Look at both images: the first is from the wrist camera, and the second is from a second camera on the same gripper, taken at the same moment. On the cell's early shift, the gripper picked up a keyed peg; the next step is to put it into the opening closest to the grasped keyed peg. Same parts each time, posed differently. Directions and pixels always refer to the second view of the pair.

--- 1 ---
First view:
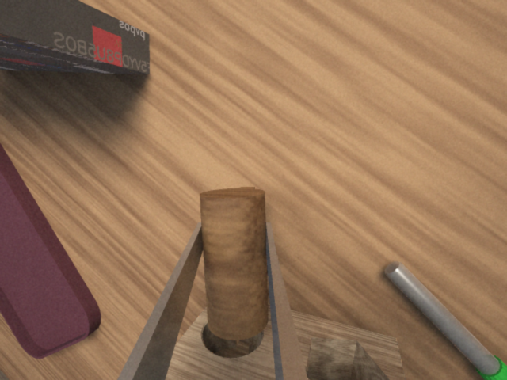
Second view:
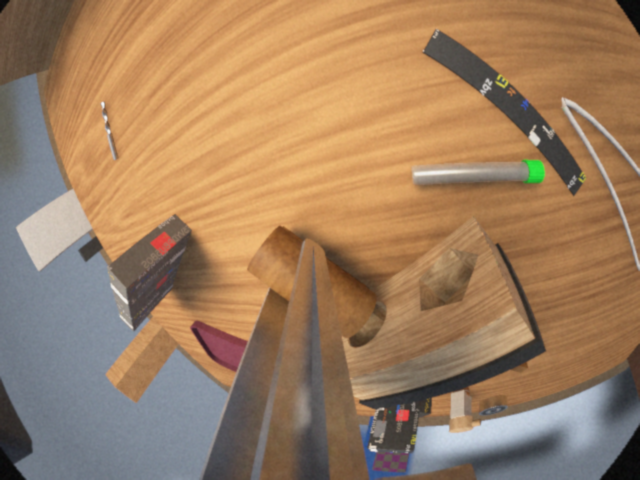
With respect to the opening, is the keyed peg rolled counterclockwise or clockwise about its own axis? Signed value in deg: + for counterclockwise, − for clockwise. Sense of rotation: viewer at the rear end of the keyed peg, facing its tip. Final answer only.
-1
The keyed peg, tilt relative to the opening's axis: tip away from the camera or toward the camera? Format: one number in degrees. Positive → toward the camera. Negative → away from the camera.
7
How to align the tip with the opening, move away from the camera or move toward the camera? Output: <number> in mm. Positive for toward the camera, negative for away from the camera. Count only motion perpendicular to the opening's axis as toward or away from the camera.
-2.9
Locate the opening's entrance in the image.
[366, 323]
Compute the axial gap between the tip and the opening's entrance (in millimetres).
9.5 mm

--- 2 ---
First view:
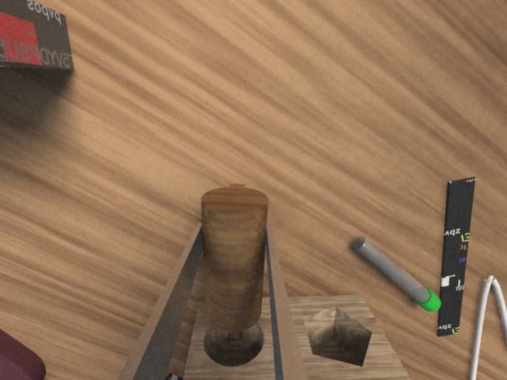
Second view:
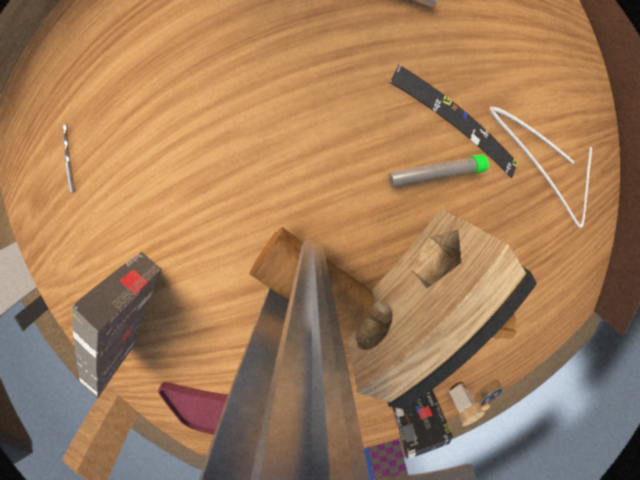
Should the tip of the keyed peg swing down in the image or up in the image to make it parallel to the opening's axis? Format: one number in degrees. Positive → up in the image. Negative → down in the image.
2
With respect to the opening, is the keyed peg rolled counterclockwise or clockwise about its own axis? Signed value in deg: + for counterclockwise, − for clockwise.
-2
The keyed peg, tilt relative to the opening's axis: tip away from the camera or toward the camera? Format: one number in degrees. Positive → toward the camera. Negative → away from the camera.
-1
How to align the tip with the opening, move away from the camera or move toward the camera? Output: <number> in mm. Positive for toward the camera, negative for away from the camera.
7.3
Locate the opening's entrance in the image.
[372, 325]
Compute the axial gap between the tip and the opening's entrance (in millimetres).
12.3 mm

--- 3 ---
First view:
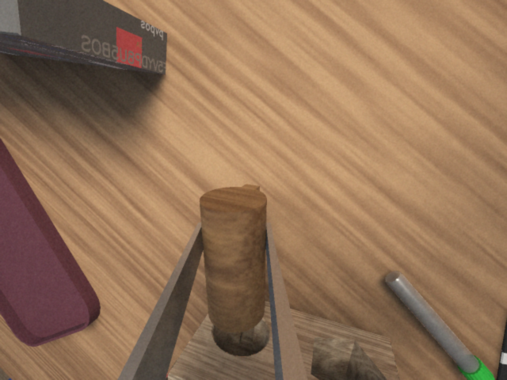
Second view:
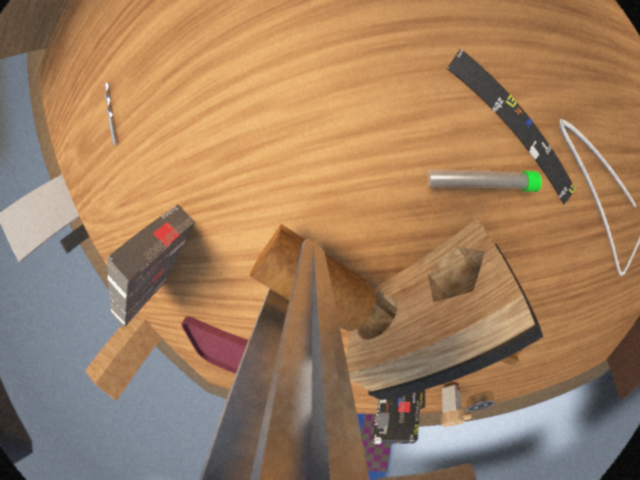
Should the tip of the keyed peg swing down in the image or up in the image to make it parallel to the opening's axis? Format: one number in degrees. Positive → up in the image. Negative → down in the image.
-7
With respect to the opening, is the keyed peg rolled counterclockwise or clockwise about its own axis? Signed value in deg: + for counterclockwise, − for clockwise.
-8
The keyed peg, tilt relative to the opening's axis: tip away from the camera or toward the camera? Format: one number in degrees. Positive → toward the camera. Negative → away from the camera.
-1
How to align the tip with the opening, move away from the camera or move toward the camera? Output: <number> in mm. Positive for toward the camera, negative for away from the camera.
2.8
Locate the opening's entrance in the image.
[376, 316]
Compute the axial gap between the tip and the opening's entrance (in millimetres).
13.8 mm

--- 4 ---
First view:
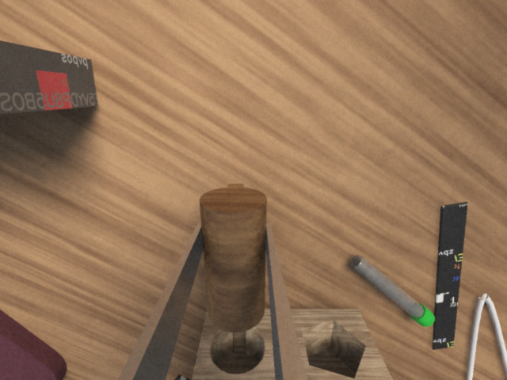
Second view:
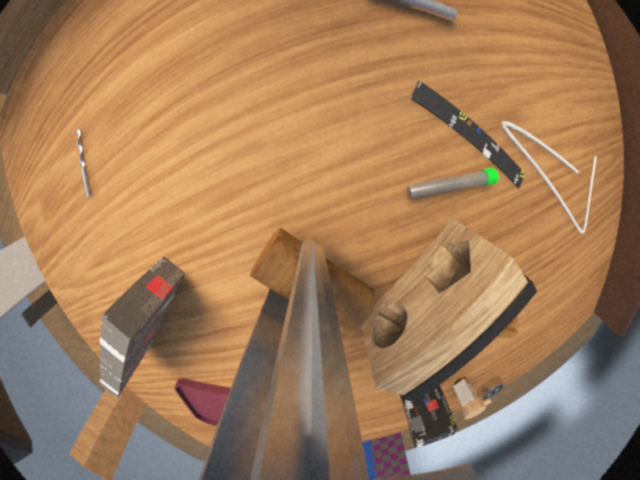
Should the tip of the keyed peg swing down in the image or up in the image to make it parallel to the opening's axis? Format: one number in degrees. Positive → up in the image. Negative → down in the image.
0
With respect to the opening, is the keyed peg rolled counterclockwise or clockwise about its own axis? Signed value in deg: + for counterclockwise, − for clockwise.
0
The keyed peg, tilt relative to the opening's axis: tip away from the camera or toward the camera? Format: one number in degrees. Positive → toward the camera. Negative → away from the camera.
0
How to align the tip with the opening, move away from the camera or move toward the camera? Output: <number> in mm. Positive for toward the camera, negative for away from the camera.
0.0
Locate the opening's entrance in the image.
[388, 325]
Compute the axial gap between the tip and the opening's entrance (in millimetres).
29.4 mm

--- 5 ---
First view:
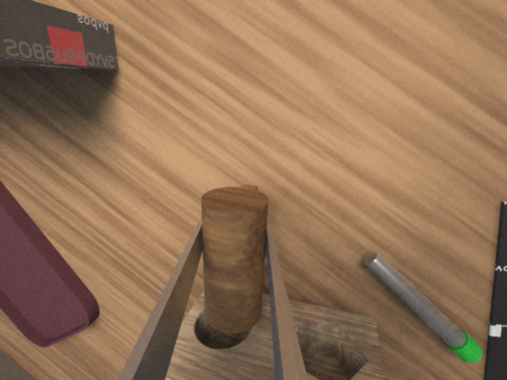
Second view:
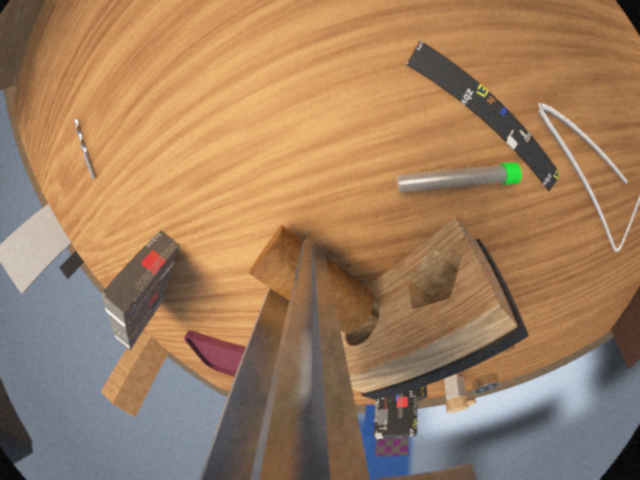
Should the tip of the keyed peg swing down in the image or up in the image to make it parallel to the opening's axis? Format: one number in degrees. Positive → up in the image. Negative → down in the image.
2
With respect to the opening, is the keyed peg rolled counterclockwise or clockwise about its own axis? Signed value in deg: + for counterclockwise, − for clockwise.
-3
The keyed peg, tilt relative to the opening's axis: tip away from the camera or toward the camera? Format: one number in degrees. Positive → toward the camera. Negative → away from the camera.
0
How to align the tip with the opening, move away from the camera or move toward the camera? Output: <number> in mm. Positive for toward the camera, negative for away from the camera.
-3.2
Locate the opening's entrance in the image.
[360, 322]
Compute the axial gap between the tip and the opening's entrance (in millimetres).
10.0 mm
